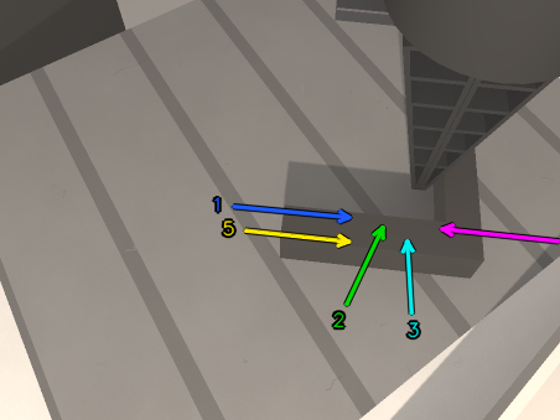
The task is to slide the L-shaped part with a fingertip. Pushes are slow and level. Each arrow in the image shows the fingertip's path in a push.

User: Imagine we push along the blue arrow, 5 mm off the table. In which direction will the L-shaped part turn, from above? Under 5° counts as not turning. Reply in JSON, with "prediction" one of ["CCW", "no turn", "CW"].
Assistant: {"prediction": "no turn"}
